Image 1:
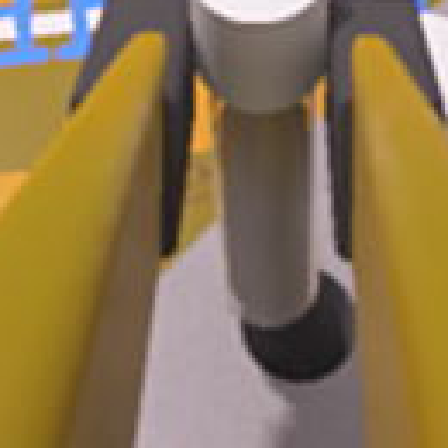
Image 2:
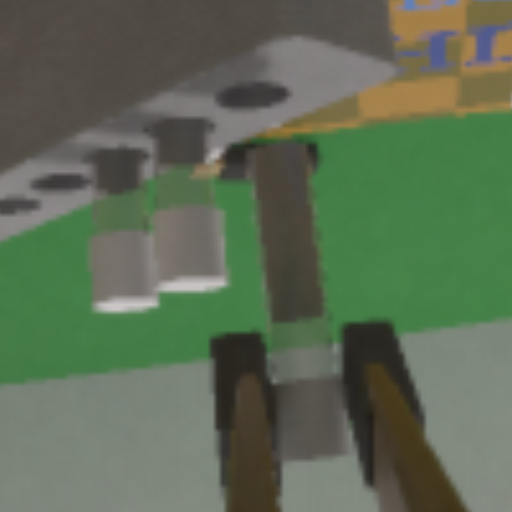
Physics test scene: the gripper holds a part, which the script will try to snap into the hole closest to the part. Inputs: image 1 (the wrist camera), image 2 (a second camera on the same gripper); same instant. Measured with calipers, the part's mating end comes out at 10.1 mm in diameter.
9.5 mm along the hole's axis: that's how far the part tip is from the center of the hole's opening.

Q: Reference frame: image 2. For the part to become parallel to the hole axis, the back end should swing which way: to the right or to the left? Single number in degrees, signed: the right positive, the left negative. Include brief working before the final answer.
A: Leading end at (277, 148)
50 mm back along its center line: (314, 458)
If it were straight, that would be at (307, 458)
The difference has a component of 6.9 px to the right
At about 6.42 px/mm, that's 6.9 / 6.42 = 1.1 mm
Its back end leans asin(1.1 / 50) = 1° that way, so its leading end points to the left
=> -1

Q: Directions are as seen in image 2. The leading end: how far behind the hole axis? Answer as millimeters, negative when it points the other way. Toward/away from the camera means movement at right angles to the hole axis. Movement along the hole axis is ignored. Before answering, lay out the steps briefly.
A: Image 2: leading end at (277, 148), hole at (252, 96)
Image 1: leading end at (269, 284), hole at (299, 322)
Let g be the gap along the axis, d the offset away from image 2's camera, and s the offset to the right in image 2
s ≈ 3.3 mm
In image 2 it looks 8.8 mm out along the axis: 0.94 g + 0.34 d = 8.8
In image 1 it looks 3.4 mm out along the axis: 0.43 g + 0.9 d - 0.08 s = 3.4
Solving: g = 9.5 mm, d = -0.5 mm
=> -0.5

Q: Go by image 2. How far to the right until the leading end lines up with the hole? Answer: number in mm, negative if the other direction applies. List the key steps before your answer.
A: Leading end at (277, 148), hole at (252, 96)
Gap along the axis ≈ 9.5 mm
Pushed straight in, it lands at (271, 93)
Its miss has a component of 19.7 px to the right
Scale that way ≈ 6.07 px/mm
Offset = 19.7 / 6.07 = 3.2 mm
=> -3.2

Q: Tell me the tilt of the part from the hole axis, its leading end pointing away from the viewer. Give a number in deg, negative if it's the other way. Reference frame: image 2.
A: -4
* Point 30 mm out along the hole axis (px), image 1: (304, 173)
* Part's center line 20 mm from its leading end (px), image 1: (265, 170)
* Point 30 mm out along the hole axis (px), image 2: (269, 274)
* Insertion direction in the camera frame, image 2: [-0.09, -0.97, 0.21]
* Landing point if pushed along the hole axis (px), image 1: (269, 328)
